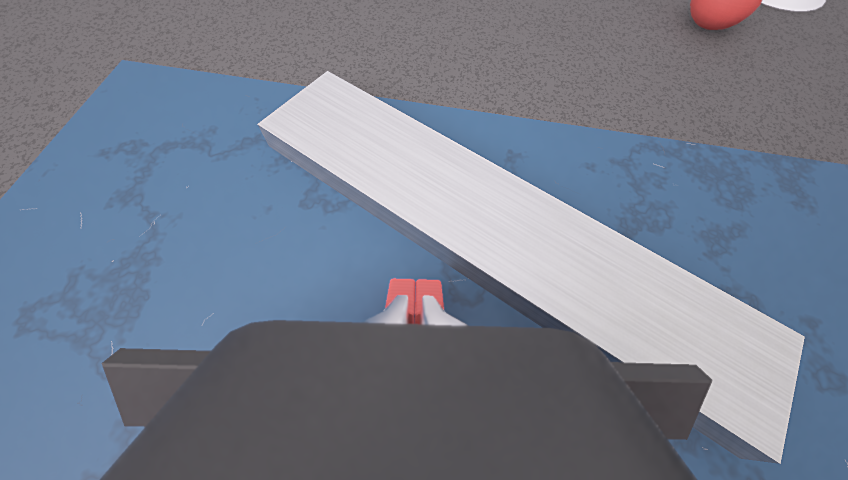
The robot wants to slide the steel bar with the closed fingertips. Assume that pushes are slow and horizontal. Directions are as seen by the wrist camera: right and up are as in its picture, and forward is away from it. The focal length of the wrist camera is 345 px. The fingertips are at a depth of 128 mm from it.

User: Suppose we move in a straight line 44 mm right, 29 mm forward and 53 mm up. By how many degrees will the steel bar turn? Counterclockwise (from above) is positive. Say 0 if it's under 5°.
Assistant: -23

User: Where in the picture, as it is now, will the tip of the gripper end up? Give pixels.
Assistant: (513, 164)

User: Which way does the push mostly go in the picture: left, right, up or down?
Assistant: up

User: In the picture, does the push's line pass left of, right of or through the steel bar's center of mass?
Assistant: Left of it
